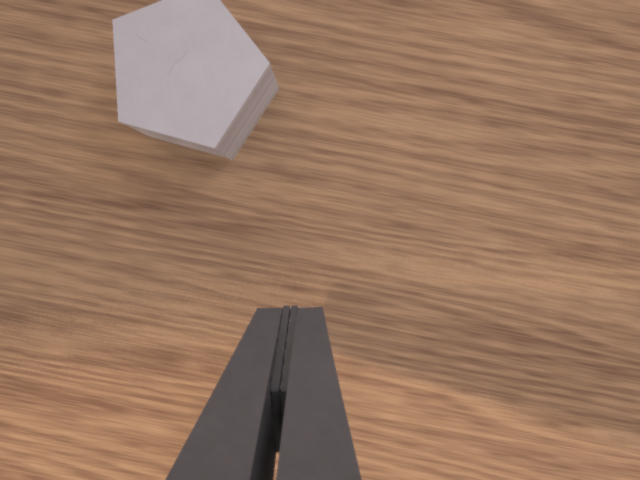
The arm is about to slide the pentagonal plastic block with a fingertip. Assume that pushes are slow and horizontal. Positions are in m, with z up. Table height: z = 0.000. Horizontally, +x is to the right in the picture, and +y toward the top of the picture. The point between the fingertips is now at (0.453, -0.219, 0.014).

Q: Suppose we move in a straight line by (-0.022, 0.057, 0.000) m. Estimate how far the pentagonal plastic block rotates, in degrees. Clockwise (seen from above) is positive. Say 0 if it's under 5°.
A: 0
